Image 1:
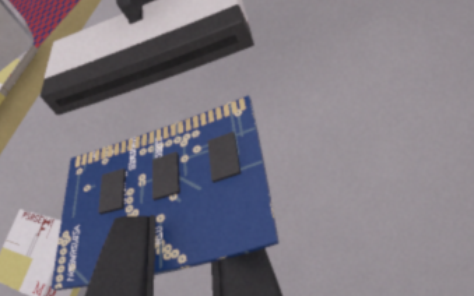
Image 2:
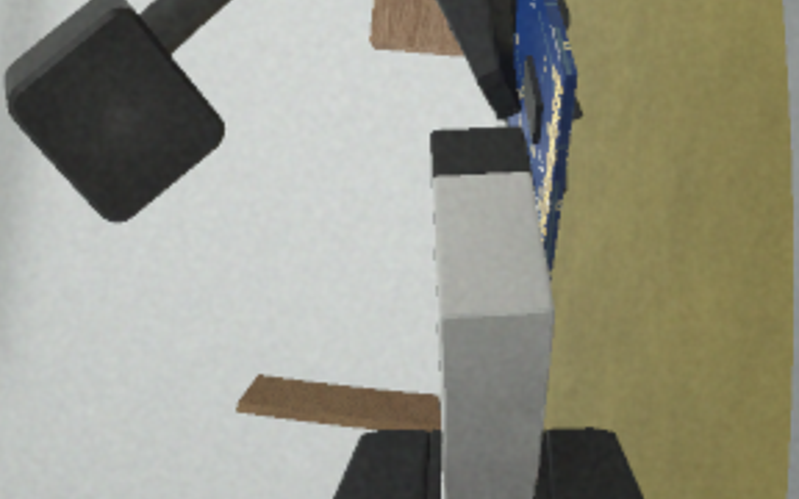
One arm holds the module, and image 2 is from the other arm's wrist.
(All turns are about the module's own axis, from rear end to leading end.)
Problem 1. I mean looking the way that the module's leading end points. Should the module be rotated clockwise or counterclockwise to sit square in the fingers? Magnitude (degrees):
26° clockwise

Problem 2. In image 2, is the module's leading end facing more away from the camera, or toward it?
Toward

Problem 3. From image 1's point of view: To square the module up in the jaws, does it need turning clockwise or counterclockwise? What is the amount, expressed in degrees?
26° clockwise

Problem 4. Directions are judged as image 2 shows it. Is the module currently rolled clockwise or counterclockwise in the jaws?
Clockwise

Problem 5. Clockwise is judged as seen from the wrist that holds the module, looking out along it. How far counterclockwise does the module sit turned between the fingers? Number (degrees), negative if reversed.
26
